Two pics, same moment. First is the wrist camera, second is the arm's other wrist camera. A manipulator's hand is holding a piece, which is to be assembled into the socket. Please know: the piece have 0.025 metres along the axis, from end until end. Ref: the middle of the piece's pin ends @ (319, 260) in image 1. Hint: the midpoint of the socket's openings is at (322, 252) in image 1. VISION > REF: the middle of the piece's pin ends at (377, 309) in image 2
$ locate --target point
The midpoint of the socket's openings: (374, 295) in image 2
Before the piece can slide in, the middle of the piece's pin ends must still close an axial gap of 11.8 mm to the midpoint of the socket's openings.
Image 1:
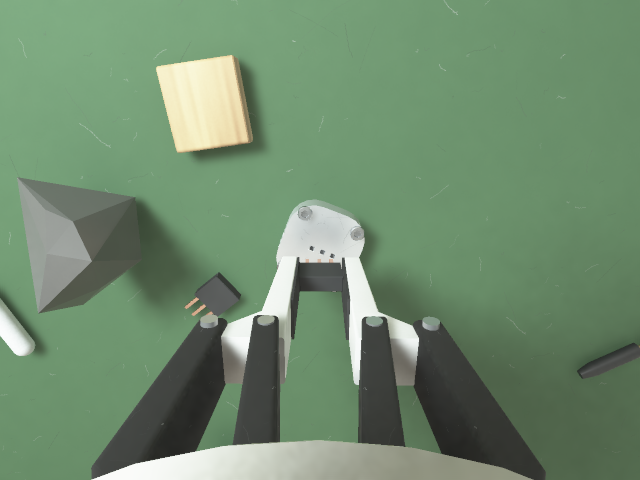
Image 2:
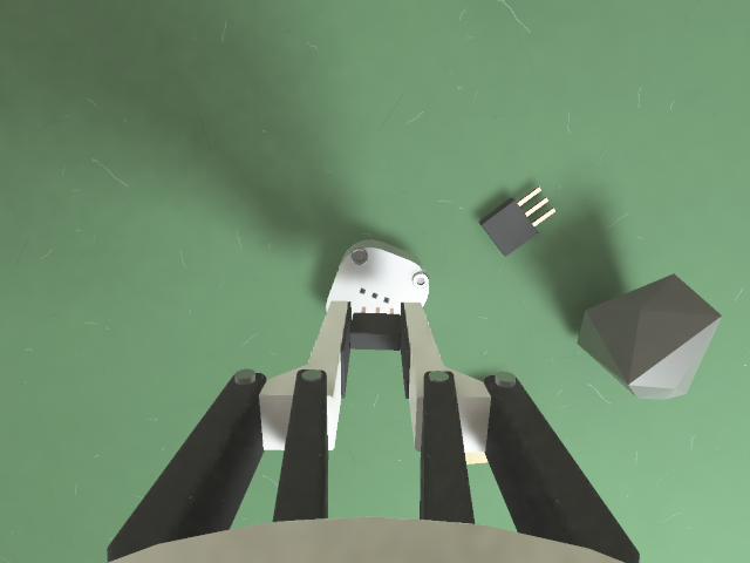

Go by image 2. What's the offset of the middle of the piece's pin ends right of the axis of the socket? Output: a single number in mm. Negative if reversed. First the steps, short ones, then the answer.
Tip at (377, 309), socket at (374, 295)
Gap along the axis ≈ 11.8 mm
Pushed straight in, it lands at (378, 297)
Its miss has a component of 3.8 px right
Scale that way ≈ 2.56 px/mm
Offset = 3.8 / 2.56 = 1.5 mm
Final answer: 1.5
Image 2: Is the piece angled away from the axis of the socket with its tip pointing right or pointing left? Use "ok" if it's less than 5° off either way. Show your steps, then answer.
Tip at (377, 309)
20 mm back along its center line: (375, 334)
If it were straight, that would be at (377, 333)
The difference has a component of 1.8 px left
At about 3.06 px/mm, that's 1.8 / 3.06 = 0.6 mm
Its rear end leans asin(0.6 / 20) = 2° that way, so its tip points right
Final answer: ok
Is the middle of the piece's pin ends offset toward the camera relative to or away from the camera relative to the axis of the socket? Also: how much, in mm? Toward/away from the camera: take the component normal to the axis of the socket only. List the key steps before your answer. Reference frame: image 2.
Image 2: tip at (377, 309), socket at (374, 295)
Image 1: tip at (319, 260), socket at (322, 252)
Let g be the gap along the axis, d the offset away from image 2's camera, and s the offset to the right in image 2
s ≈ 1.5 mm
In image 2 it looks 4.8 mm out along the axis: 0.36 g + 0.93 d - 0.01 s = 4.8
In image 1 it looks 3.5 mm out along the axis: 0.35 g - 0.94 d - 0.07 s = 3.5
Solving: g = 11.9 mm, d = 0.6 mm
Final answer: away, 0.6 mm
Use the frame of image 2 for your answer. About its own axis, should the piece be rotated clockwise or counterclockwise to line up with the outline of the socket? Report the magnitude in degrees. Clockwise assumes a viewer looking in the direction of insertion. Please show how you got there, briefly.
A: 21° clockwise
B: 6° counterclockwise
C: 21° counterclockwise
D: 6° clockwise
Across its tip, its midline runs from (362, 308) to (393, 309)
Matched to the socket, that would run from (363, 303) to (392, 314)
So it's rolled about 21° counterclockwise
Final answer: A
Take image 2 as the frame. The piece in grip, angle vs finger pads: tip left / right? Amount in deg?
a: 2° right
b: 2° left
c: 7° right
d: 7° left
a
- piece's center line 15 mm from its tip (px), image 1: (320, 273)
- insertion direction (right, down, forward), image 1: [-0.01, -0.32, 0.95]
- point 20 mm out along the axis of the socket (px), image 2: (373, 316)
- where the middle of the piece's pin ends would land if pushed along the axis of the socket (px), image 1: (319, 251)
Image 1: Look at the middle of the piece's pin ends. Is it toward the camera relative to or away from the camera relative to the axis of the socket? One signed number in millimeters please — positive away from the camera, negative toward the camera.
-0.6
